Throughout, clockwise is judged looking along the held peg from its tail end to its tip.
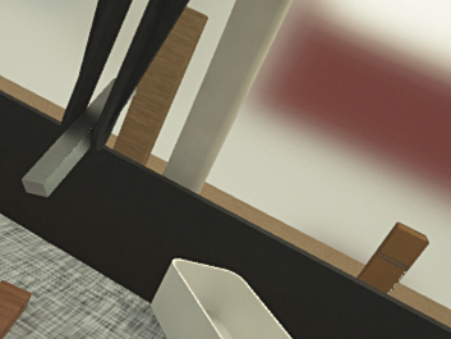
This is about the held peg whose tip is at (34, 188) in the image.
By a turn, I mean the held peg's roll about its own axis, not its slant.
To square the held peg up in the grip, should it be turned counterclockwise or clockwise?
counterclockwise

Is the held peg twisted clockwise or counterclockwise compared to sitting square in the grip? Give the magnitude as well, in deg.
21° clockwise
